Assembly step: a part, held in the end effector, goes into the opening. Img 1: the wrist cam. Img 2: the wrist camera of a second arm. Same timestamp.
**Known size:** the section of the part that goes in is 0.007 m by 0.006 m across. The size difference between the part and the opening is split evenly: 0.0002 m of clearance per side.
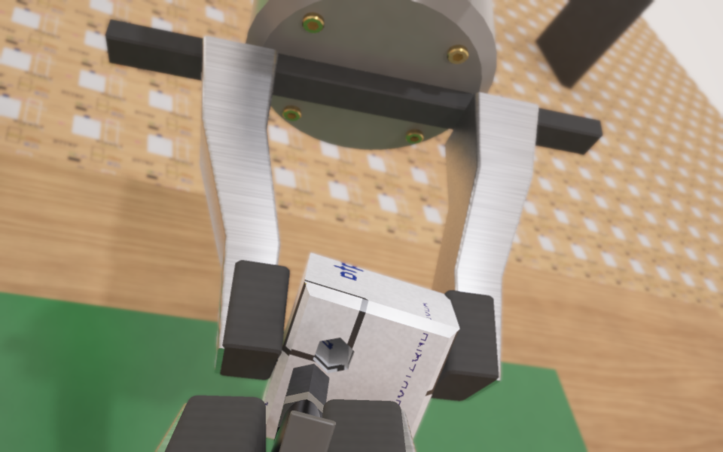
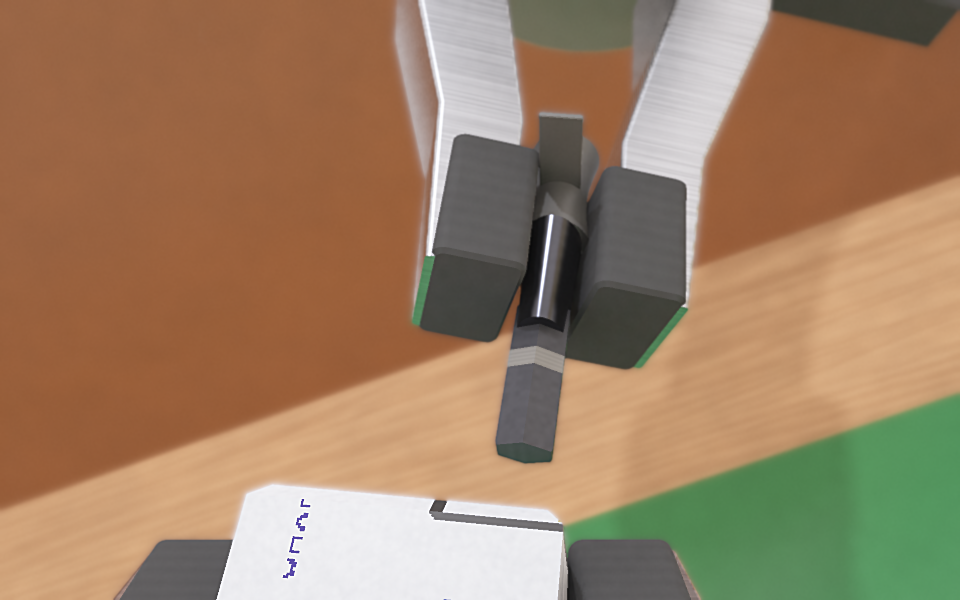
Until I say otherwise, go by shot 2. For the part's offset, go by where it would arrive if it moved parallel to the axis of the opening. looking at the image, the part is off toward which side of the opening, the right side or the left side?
the right side
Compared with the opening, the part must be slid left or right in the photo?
Left
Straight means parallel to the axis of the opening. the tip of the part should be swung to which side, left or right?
right
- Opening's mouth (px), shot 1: (333, 355)
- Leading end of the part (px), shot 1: (308, 381)
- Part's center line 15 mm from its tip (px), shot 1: (297, 436)
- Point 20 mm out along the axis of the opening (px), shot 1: (328, 423)
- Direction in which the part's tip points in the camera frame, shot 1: [0.02, -0.28, 0.96]
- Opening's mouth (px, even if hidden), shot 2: (477, 532)
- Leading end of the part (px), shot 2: (523, 453)
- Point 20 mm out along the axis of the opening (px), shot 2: (501, 352)
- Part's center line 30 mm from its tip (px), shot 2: (557, 219)
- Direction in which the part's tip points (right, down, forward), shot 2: [-0.16, 0.86, -0.49]
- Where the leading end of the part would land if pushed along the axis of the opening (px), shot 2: (514, 538)
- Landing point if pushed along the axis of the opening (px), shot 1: (312, 354)
